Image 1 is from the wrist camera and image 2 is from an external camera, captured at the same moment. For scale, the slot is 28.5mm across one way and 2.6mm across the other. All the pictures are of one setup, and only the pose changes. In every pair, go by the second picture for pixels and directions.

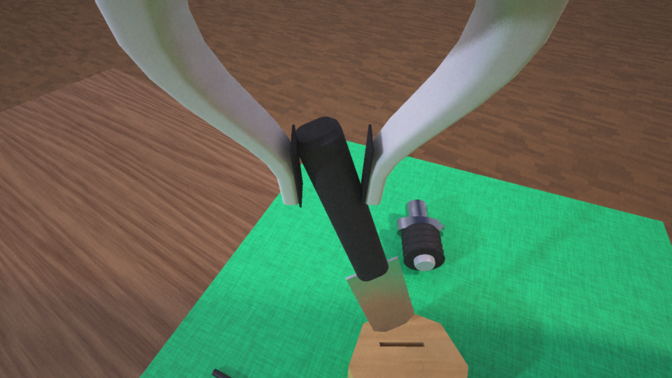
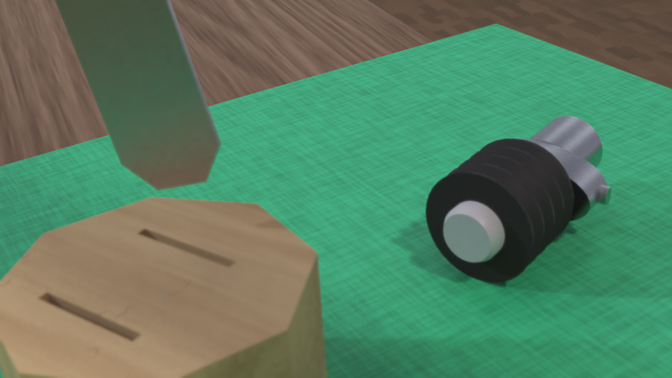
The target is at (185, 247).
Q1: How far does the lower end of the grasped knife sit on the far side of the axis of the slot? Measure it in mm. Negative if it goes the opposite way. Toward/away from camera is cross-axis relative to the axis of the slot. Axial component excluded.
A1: 7.5

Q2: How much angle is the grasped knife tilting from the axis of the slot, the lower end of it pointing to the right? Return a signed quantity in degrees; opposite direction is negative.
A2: 11.6

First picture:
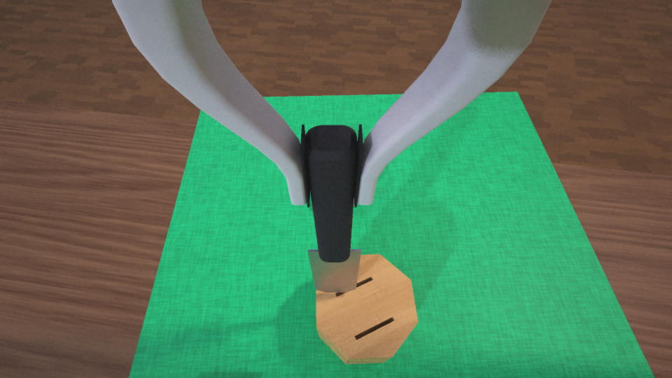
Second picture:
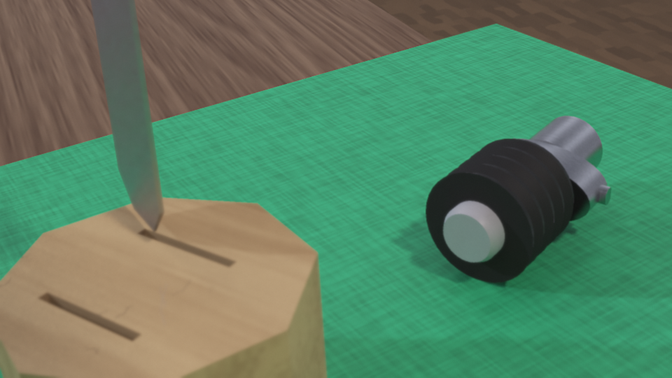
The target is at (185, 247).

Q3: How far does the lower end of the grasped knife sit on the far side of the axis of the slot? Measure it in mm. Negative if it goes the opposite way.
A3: 11.2

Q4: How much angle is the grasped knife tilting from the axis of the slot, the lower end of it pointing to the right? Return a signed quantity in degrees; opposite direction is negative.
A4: -1.3

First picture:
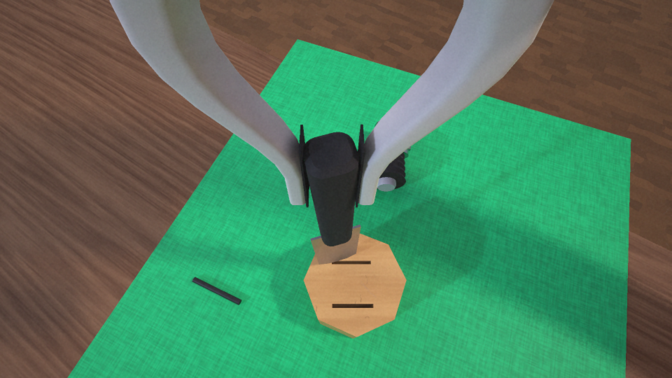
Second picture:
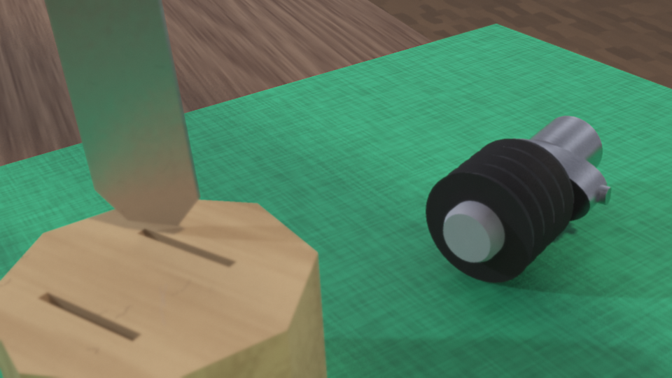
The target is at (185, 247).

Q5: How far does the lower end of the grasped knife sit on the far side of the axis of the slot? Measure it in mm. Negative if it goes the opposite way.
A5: 8.0

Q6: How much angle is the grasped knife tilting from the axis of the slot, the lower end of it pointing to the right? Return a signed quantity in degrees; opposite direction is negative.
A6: 2.6

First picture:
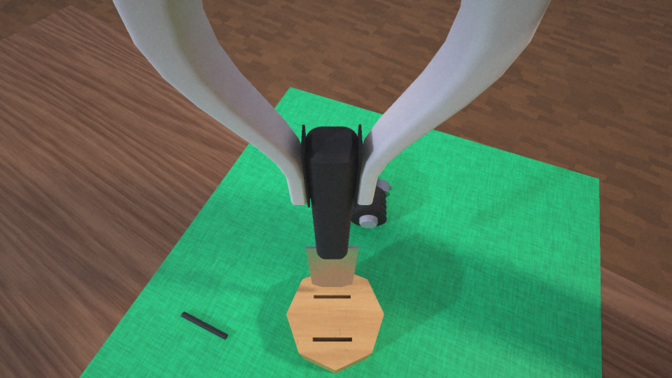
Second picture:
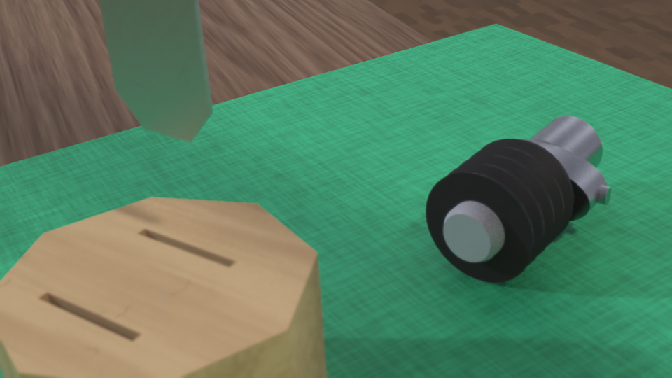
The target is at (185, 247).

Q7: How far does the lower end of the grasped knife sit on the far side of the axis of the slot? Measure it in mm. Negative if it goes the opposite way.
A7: 0.0

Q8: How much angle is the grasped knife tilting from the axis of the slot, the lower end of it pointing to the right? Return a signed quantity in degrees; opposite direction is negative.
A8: 0.0

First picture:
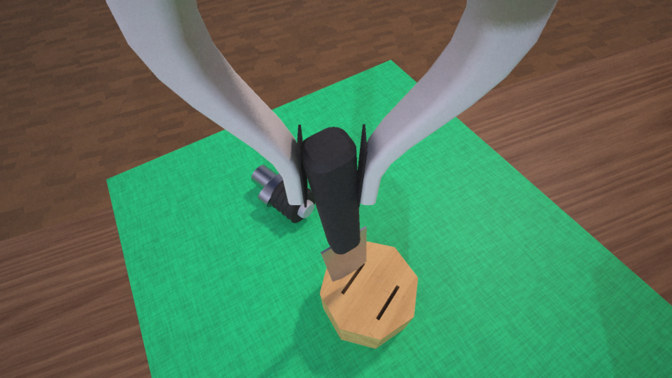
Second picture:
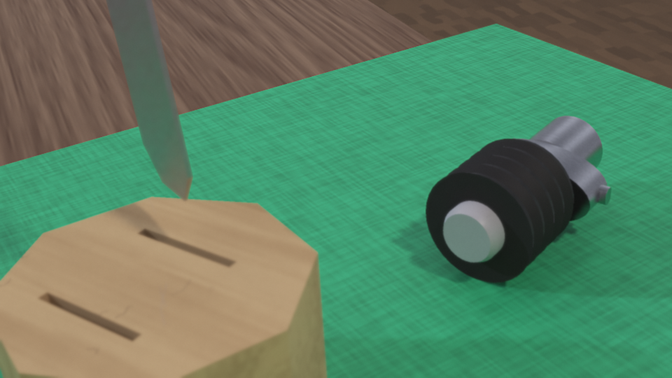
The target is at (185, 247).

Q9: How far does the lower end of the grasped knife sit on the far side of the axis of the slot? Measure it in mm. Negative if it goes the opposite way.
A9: 3.0

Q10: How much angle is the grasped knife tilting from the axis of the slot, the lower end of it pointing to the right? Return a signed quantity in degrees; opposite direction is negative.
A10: 4.3

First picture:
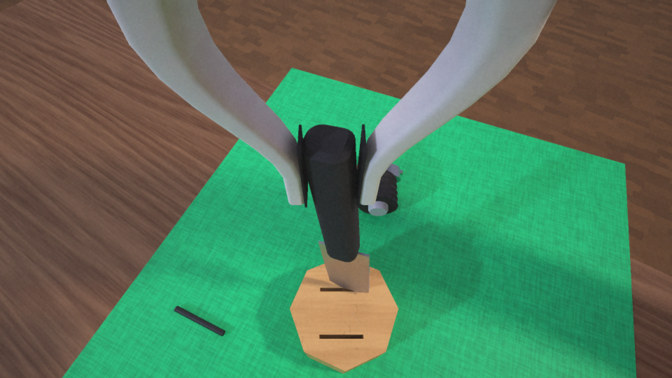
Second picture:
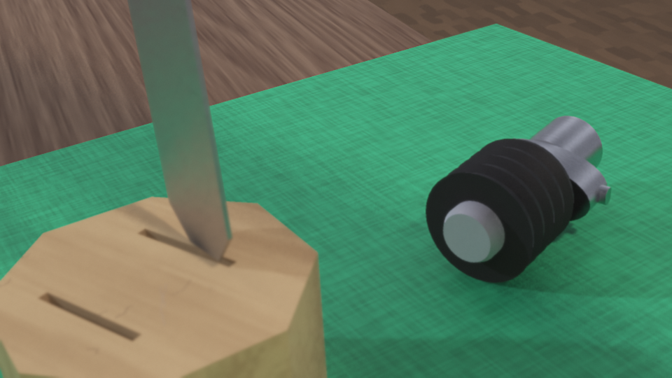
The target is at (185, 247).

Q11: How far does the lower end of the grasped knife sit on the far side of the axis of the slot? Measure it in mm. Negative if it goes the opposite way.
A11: -4.5

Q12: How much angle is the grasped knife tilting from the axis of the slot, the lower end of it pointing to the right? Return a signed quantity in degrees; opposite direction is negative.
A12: 2.2
